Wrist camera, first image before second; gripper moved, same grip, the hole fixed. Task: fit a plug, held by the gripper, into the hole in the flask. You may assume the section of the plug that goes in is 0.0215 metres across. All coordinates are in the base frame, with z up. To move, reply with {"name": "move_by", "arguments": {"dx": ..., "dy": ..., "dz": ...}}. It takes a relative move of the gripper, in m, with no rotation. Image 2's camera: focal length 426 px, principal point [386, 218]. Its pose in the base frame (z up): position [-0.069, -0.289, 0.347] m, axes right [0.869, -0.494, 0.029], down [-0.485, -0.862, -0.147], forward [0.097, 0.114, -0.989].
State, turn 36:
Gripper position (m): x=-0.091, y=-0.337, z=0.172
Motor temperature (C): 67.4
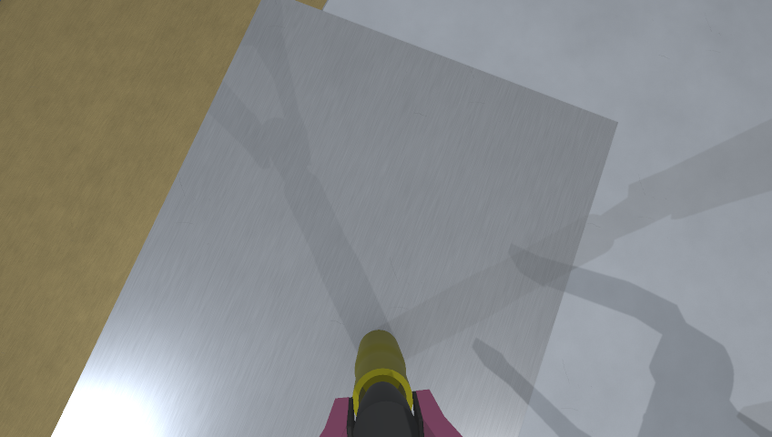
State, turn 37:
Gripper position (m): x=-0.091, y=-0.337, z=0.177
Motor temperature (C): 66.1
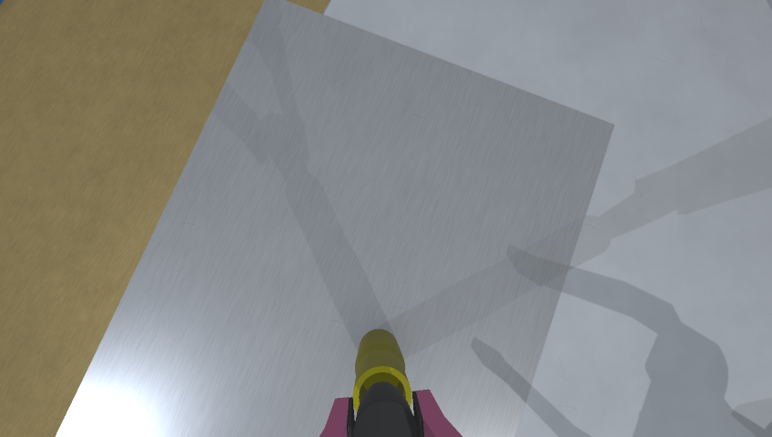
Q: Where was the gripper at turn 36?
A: x=-0.091, y=-0.337, z=0.172
